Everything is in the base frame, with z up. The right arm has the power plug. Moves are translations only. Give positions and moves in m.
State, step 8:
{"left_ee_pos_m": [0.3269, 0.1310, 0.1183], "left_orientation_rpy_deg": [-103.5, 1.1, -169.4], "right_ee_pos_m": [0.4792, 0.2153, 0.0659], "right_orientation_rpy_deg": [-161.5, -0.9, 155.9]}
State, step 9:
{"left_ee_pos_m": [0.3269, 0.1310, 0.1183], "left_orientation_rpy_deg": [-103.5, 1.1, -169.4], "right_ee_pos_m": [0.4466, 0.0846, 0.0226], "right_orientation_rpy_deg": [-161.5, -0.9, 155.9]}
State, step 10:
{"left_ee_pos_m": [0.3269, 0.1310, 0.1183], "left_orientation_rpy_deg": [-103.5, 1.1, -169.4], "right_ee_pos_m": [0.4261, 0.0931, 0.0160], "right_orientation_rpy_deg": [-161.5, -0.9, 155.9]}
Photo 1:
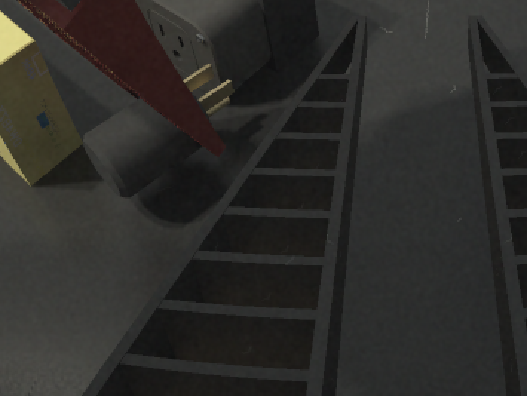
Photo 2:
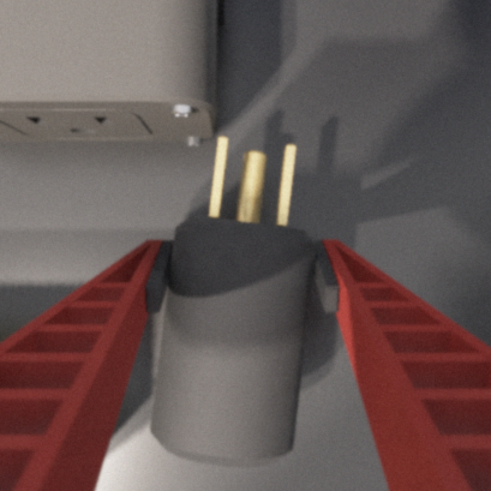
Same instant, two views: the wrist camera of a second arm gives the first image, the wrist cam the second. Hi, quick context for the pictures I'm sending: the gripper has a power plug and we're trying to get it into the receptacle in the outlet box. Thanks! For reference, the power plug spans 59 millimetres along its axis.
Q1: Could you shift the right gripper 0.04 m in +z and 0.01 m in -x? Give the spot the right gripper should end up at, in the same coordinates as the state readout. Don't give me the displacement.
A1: [0.4161, 0.0931, 0.0560]
